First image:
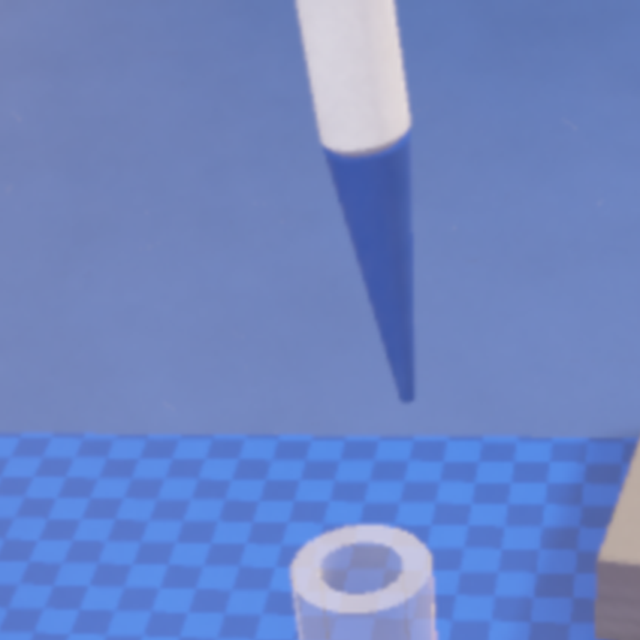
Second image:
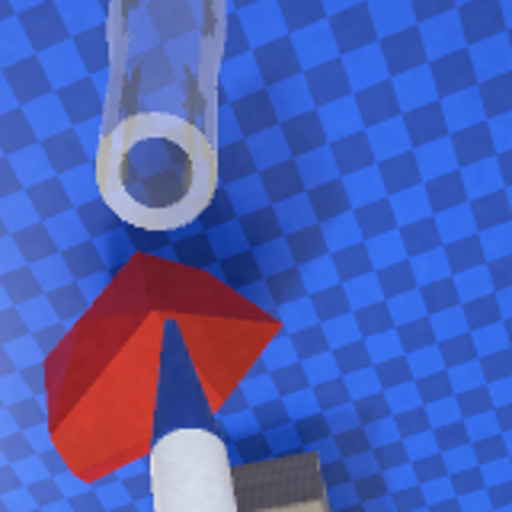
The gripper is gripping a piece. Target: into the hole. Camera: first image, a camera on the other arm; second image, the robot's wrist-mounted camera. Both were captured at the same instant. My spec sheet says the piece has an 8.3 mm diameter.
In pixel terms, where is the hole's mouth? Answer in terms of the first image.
(361, 567)

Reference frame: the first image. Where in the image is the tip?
(407, 398)

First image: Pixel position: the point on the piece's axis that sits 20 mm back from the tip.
(378, 212)

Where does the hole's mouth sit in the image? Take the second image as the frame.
(156, 173)

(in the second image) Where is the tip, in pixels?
(170, 324)

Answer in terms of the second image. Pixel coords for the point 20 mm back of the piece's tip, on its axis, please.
(183, 418)

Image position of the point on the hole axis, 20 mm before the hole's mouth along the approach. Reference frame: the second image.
(150, 254)

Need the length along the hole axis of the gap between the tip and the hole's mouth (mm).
12 mm

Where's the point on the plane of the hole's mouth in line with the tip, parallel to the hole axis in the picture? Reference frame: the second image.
(172, 276)

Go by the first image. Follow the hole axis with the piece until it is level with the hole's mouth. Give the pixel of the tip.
(413, 492)

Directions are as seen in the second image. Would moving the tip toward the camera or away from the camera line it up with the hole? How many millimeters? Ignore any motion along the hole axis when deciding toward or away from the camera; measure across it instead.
toward, 14 mm

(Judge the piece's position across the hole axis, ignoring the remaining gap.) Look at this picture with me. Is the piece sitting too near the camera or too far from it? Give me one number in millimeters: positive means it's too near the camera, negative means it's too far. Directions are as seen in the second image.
-14 mm

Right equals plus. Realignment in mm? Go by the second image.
-3 mm

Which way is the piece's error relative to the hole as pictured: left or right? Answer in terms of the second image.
Right

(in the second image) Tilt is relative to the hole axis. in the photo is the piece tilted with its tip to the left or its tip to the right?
left

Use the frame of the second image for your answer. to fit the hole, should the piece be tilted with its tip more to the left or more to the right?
right

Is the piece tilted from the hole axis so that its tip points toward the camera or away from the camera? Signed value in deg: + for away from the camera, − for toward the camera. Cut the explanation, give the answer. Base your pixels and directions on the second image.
1

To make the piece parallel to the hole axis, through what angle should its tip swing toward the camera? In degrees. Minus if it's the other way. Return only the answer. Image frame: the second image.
1

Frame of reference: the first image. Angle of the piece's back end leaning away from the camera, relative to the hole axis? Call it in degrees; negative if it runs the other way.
2

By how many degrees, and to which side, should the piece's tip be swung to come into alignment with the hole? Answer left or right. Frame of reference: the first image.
5 degrees, left

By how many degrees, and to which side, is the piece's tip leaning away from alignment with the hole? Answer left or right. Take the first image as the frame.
5 degrees, right
